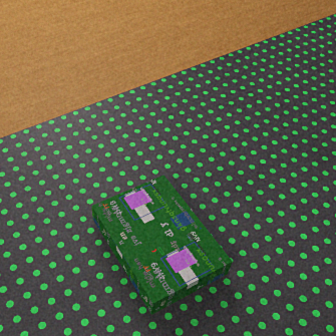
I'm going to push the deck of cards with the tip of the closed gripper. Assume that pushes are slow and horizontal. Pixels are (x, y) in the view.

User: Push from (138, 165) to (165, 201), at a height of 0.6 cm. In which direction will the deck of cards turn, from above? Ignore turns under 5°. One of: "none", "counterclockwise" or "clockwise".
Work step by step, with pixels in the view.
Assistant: In the view, it goes mostly down.
The center of mass is at (158, 239).
The push's line passes right of the center of mass.
Pushing down, right of the center of mass, turns it clockwise.
Answer: clockwise
